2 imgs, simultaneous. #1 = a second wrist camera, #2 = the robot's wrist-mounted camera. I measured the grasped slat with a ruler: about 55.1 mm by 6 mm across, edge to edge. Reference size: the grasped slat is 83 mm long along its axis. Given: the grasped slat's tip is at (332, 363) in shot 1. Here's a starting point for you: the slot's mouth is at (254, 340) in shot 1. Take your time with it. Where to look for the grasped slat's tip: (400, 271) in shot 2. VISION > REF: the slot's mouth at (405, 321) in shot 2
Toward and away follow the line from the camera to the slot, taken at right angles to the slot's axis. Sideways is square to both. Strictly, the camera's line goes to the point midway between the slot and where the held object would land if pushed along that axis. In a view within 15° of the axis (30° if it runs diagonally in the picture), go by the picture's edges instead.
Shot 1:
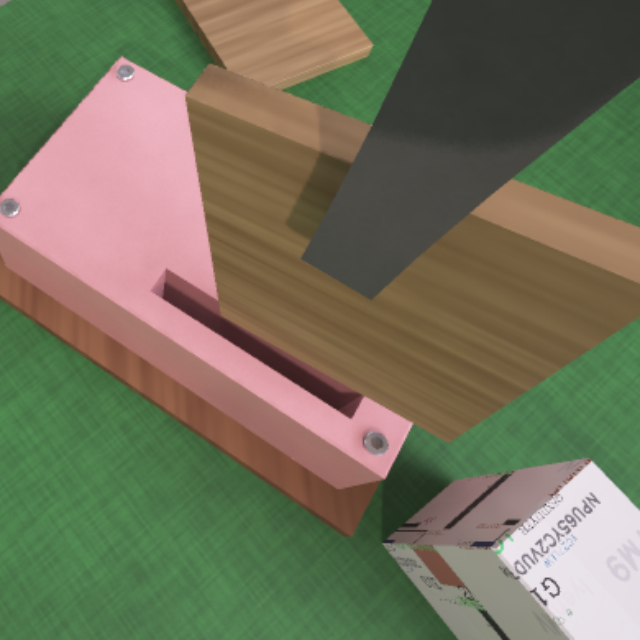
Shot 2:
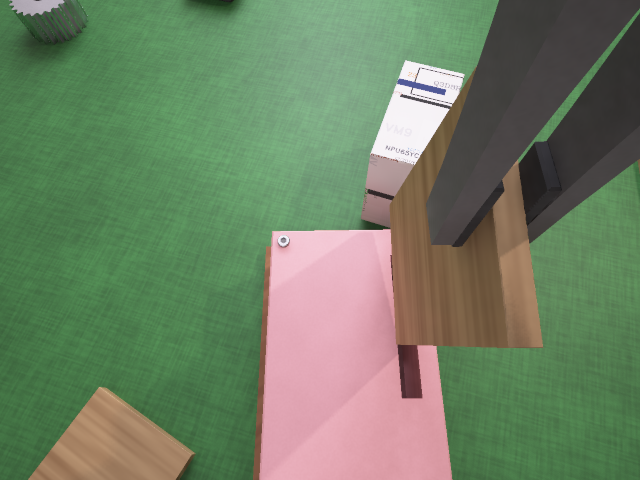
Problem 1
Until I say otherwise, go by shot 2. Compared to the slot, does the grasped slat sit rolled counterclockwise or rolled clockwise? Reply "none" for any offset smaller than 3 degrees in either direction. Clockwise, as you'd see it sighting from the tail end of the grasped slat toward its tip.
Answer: none
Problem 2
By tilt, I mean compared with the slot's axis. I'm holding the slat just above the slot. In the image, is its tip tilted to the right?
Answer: No
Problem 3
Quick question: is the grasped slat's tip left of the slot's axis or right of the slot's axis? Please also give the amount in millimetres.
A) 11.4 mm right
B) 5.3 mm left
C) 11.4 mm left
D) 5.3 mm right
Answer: C
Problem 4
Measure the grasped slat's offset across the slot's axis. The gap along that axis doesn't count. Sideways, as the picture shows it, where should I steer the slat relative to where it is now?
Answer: Further right
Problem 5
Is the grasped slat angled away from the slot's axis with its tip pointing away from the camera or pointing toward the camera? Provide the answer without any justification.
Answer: away
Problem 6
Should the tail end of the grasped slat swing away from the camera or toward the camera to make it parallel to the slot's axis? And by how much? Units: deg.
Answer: 6 degrees away
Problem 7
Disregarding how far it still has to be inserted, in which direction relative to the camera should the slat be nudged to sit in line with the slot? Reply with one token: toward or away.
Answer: toward
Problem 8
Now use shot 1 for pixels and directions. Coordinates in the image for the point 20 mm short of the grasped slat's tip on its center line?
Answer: (342, 335)
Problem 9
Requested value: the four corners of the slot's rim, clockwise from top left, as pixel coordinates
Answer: (166, 268), (366, 392), (351, 419), (149, 290)
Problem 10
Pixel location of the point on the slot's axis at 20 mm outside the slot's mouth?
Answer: (269, 314)
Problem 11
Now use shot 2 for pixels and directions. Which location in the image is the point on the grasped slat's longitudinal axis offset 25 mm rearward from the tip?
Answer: (418, 258)
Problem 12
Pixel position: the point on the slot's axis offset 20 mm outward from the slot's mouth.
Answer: (415, 308)
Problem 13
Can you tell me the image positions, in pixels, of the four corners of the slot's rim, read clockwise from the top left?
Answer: (390, 255), (408, 254), (422, 398), (401, 398)
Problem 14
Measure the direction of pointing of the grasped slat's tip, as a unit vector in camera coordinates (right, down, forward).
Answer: [-0.05, 0.24, 0.97]
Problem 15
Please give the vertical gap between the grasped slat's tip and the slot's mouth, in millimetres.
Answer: 9.2
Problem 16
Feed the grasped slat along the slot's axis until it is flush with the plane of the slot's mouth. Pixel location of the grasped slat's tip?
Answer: (396, 279)
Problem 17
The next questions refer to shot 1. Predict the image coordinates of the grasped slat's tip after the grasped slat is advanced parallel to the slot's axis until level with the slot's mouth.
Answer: (321, 373)
